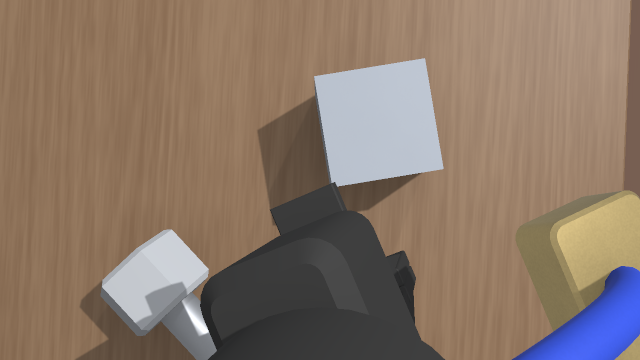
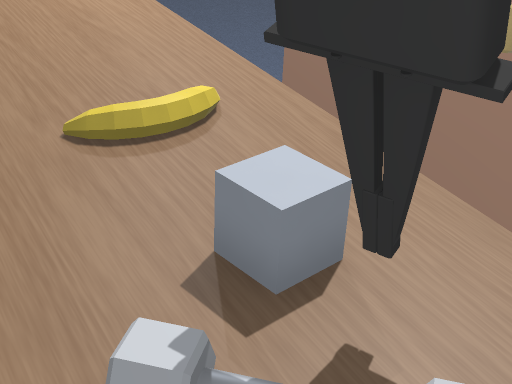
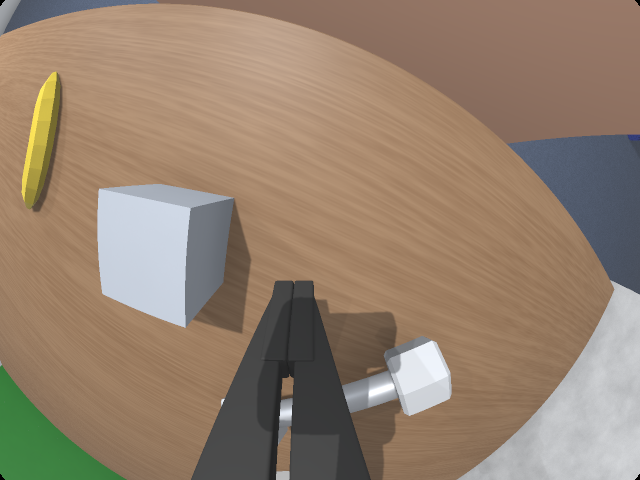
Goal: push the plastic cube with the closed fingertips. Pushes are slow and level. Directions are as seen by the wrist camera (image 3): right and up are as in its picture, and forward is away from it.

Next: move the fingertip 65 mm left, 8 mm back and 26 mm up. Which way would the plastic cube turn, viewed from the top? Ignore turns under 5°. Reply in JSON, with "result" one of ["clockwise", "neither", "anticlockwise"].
{"result": "anticlockwise"}

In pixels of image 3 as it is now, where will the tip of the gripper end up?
(165, 235)

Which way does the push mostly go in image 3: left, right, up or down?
left

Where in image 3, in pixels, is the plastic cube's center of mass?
(166, 243)

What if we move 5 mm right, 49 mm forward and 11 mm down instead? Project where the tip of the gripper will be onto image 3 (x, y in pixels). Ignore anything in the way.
(310, 291)

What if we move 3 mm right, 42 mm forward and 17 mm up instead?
(306, 251)

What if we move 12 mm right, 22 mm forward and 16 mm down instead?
(321, 310)
